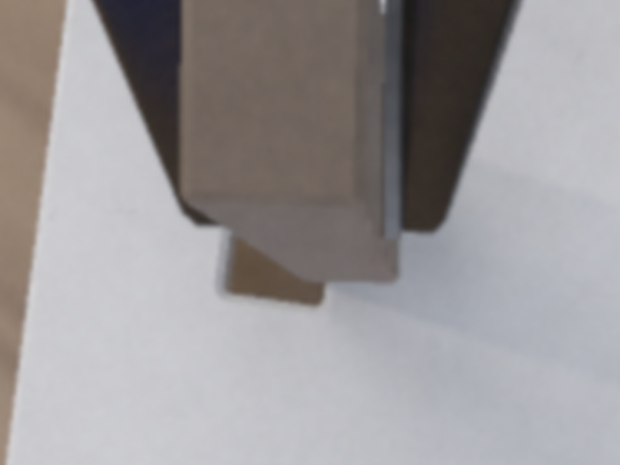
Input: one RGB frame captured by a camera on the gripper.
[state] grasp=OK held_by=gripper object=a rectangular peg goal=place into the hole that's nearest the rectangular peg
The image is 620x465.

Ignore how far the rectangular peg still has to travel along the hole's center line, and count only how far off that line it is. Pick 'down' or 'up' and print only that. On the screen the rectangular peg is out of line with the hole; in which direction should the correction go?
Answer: down
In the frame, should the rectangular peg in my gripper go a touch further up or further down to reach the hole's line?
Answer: down
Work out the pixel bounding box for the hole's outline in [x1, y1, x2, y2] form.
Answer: [221, 139, 344, 307]
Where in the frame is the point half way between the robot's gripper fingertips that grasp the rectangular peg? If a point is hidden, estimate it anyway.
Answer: (317, 197)
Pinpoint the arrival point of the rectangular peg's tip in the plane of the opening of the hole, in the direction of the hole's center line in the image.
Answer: (351, 208)
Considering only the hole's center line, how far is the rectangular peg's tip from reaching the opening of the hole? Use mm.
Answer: Can't tell exactly from nearly end-on: roughly 0 to 3 mm. A side view would help.
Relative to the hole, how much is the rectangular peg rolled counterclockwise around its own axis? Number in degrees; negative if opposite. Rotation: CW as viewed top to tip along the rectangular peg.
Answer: 7
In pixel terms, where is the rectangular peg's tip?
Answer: (351, 207)
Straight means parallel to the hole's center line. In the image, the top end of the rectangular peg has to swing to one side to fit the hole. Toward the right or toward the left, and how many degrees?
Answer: Toward the right, 2°
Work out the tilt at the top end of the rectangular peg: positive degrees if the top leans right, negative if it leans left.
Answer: -2°
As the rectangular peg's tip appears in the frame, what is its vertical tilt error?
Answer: Tip tilted up
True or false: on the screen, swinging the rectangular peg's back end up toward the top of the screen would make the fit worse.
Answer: False
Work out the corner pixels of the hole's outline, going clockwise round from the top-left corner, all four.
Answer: (242, 139), (344, 154), (322, 307), (221, 292)
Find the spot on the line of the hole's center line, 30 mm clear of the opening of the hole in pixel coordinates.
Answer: (267, 149)
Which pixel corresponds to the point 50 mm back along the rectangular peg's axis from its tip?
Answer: (315, 138)
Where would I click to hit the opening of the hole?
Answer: (282, 223)
